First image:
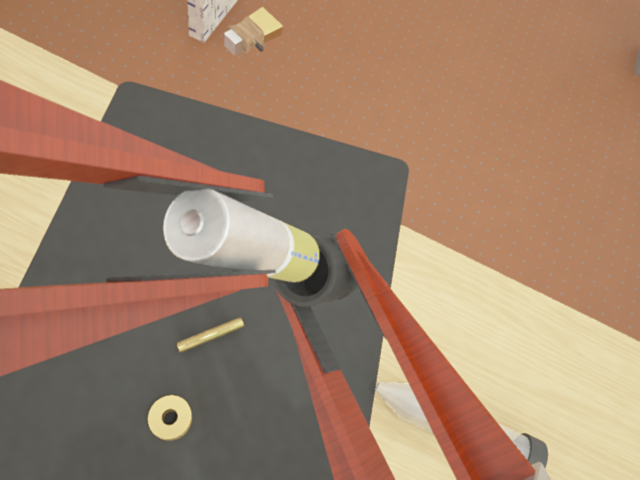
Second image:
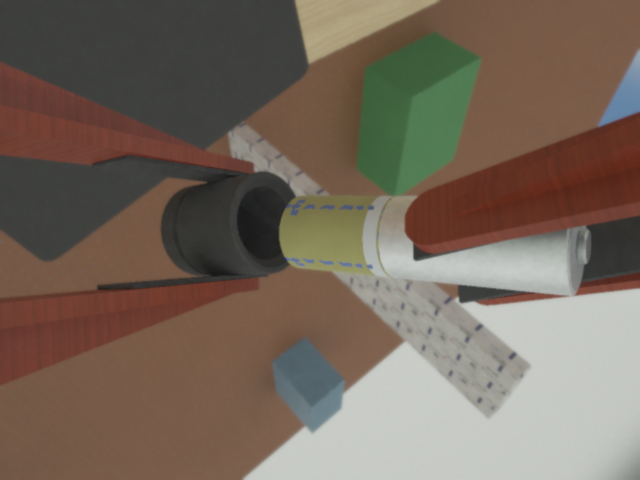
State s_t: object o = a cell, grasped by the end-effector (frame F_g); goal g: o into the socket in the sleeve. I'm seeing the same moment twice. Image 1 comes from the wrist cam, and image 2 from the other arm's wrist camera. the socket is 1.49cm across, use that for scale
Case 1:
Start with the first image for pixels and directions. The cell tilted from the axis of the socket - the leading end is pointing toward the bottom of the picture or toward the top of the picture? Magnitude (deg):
7° down
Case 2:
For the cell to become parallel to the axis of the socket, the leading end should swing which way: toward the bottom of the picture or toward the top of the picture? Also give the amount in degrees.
7° up
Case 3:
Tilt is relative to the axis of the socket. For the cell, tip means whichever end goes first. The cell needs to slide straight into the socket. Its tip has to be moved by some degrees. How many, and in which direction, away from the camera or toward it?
4 degrees, toward the camera.
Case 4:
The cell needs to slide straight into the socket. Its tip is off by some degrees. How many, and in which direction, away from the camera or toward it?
4 degrees, away from the camera.
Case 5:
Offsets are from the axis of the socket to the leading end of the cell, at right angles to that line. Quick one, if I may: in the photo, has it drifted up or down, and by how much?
Up, 4 mm
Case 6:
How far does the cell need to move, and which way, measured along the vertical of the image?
4 mm toward the bottom
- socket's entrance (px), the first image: (302, 270)
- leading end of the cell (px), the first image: (295, 256)
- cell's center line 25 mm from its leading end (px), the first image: (254, 243)
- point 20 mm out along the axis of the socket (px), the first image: (268, 272)
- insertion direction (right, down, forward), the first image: [0.39, 0.03, 0.92]
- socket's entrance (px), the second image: (270, 222)
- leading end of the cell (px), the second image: (300, 231)
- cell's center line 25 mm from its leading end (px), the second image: (417, 237)
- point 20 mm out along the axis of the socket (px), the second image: (351, 212)
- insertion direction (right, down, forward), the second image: [-0.77, 0.06, 0.64]
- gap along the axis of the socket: 5 mm
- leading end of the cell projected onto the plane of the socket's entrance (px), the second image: (283, 233)
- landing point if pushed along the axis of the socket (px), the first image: (302, 256)
